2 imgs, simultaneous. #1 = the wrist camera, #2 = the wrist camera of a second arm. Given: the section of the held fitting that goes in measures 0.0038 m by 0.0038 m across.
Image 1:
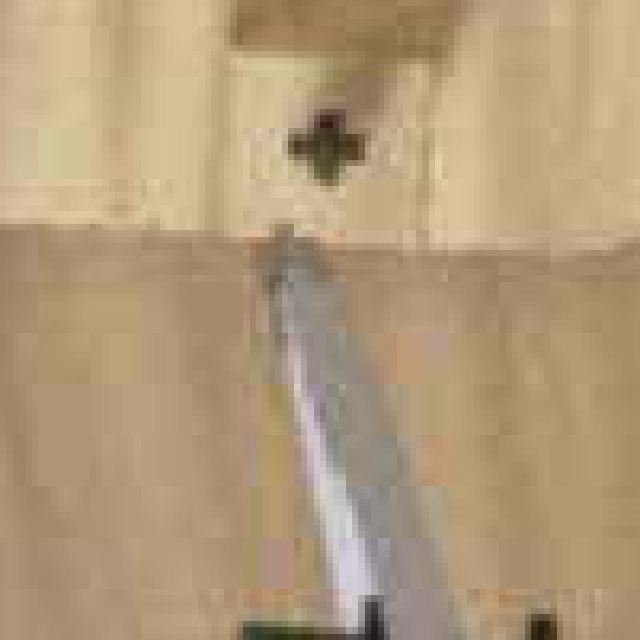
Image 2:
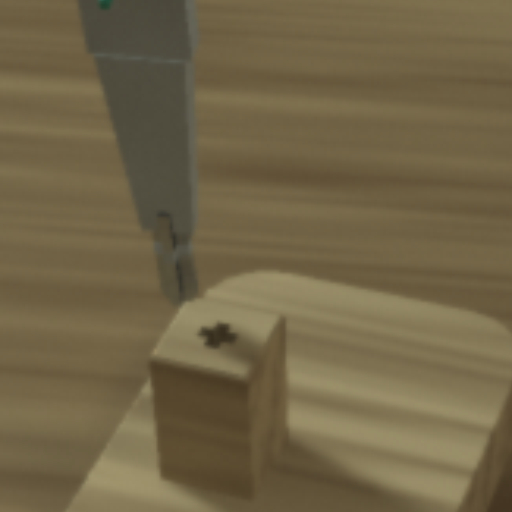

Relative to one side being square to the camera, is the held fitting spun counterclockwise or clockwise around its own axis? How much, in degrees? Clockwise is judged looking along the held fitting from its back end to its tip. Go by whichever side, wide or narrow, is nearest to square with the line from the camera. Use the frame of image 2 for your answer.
Unclear from this view: somewhere between 46° clockwise and 13° clockwise. A closer look or another angle would help.

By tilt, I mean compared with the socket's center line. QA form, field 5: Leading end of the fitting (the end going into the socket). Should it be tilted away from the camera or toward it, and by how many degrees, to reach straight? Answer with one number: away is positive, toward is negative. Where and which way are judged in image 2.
-9°

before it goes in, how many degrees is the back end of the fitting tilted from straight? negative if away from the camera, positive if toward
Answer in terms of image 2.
+9°

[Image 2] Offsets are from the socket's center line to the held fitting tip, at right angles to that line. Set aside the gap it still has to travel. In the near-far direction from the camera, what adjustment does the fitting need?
Move it nearer the camera.

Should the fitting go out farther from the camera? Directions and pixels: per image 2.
No

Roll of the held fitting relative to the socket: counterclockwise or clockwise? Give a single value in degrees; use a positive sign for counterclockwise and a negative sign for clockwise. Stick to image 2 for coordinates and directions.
9

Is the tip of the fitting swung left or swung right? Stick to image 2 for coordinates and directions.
It's swung right.
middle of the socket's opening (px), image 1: [326, 148]
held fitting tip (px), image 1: [282, 246]
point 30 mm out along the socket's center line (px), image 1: [306, 399]
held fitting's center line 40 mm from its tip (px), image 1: [396, 607]
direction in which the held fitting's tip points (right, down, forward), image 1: [-0.17, -0.29, 0.94]
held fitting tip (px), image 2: [181, 297]
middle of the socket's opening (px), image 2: [217, 335]
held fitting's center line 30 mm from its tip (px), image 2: [149, 85]
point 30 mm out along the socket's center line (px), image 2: [202, 93]
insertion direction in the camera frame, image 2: [0.04, 0.68, 0.73]
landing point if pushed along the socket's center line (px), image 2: [182, 314]
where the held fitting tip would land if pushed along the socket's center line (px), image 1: [284, 229]

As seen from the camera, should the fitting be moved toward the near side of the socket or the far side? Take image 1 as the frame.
near

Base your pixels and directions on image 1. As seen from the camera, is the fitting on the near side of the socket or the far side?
far
